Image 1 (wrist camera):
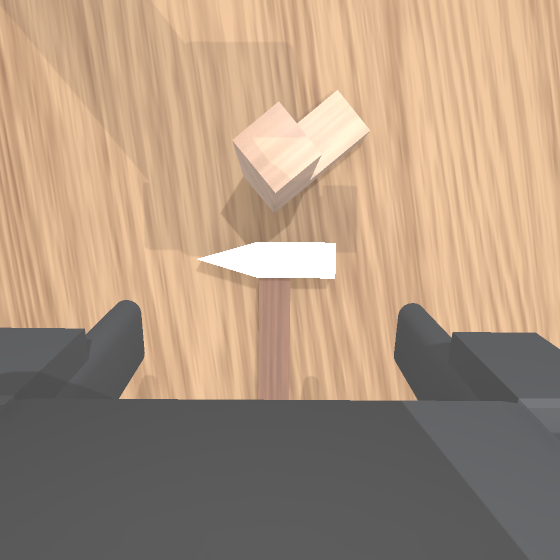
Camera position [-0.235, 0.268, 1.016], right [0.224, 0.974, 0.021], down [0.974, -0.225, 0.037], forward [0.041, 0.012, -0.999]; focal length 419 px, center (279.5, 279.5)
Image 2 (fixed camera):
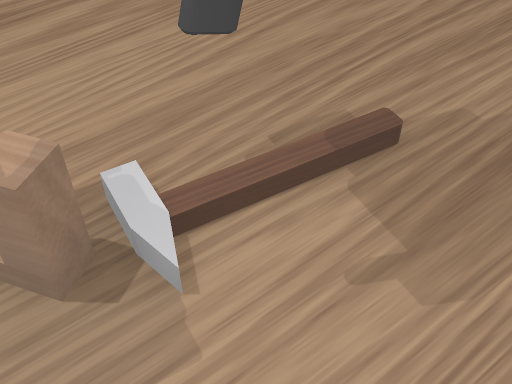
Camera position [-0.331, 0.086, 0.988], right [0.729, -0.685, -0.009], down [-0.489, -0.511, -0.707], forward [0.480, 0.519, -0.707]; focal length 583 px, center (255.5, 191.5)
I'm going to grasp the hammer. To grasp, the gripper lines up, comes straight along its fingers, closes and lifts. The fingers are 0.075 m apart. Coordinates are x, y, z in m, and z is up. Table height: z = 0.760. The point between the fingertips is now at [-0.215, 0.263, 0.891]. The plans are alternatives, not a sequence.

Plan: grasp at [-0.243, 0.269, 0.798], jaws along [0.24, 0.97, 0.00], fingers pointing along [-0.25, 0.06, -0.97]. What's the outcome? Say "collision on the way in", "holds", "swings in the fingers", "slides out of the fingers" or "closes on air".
closes on air

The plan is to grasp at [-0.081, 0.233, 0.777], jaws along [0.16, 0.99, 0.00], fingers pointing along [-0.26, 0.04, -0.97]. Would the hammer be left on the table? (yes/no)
yes
